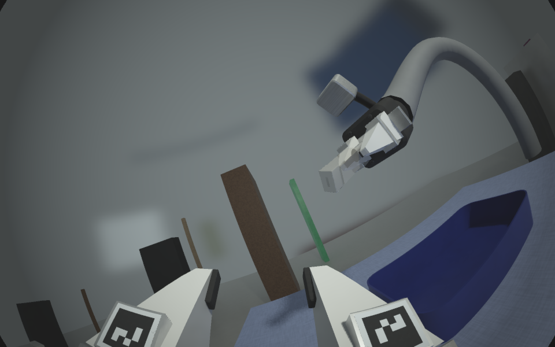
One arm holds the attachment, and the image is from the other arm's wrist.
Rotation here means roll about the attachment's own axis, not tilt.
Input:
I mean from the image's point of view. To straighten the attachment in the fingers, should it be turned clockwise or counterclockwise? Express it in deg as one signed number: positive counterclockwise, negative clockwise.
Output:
29
